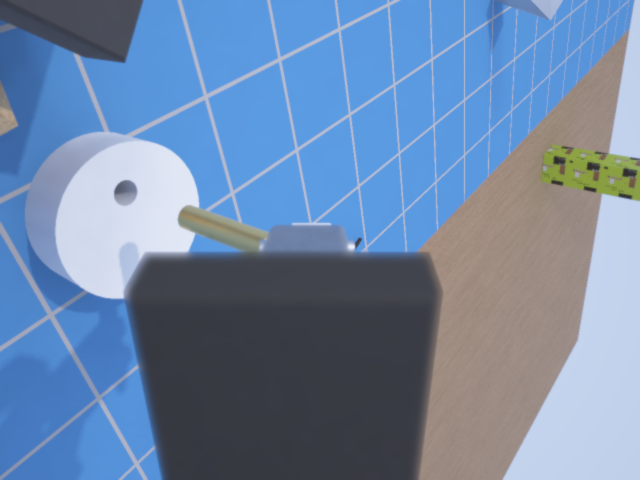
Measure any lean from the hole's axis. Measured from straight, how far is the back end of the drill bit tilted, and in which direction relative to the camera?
5°, away from the camera
